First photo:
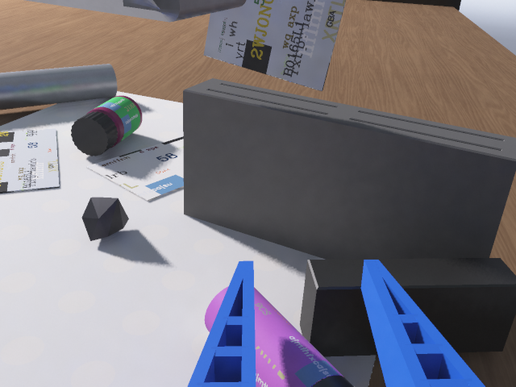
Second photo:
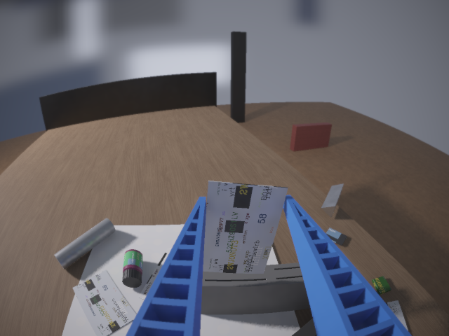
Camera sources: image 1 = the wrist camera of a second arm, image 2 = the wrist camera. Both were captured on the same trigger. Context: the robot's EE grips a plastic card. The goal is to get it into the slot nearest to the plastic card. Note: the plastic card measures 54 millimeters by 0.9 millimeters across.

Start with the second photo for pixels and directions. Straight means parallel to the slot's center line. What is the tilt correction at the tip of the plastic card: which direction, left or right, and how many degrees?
Right, 6°
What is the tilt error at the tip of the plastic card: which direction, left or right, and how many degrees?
Left, 6°
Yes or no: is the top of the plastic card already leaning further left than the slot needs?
no
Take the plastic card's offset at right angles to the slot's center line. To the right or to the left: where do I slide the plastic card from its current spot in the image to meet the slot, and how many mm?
To the right, 3 mm
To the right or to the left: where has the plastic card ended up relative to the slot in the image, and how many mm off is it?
To the left, 3 mm
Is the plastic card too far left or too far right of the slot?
left
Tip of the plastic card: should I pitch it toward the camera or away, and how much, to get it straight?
Away, 7°
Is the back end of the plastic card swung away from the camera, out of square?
Yes
